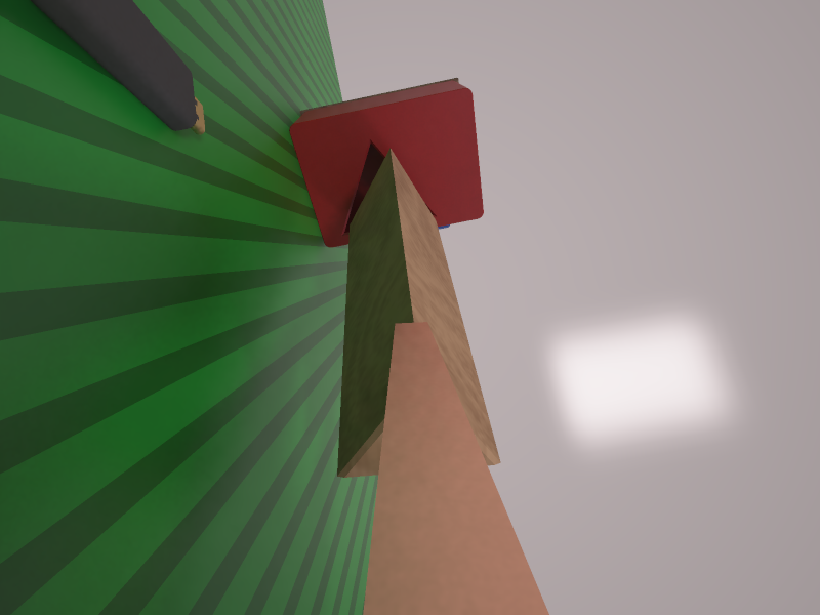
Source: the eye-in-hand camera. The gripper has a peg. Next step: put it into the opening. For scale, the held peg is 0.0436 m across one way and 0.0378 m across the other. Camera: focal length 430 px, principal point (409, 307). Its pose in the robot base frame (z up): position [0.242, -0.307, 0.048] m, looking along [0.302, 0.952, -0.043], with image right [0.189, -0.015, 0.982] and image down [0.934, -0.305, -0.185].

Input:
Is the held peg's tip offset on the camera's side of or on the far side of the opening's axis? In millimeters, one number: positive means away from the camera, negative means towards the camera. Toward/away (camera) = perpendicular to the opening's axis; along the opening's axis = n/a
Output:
-1
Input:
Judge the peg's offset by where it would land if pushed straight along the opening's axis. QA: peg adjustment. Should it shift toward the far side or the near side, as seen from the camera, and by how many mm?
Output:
Far side, 1 mm
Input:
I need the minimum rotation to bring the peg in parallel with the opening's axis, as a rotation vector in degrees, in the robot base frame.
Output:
[0, 0, -8]
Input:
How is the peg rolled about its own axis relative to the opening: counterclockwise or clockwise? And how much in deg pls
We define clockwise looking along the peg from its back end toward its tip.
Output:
Clockwise, 9.3 degrees
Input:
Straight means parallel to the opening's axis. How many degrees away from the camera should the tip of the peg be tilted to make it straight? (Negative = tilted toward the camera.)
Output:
7.9°
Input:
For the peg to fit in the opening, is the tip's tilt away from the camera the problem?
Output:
No
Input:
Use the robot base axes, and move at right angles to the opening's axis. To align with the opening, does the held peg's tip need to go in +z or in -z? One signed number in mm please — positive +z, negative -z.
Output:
-5
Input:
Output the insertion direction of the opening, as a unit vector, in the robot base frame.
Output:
[-0.25, 0.97, 0.00]
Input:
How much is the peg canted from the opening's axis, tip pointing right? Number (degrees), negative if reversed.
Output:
-1.0
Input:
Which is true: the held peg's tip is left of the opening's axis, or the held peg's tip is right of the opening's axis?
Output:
Right
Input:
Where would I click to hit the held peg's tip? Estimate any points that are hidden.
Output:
(392, 198)
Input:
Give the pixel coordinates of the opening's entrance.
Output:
(383, 199)
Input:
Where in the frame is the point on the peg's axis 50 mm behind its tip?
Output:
(398, 254)
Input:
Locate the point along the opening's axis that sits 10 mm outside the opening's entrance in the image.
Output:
(383, 206)
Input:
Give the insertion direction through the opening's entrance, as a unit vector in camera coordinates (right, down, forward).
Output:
[-0.06, -0.53, 0.85]
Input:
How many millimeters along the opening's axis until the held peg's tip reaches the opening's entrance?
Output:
5 mm
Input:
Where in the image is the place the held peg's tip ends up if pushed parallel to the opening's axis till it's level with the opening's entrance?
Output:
(391, 196)
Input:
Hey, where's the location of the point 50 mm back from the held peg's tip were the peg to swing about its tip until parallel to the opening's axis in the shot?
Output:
(395, 239)
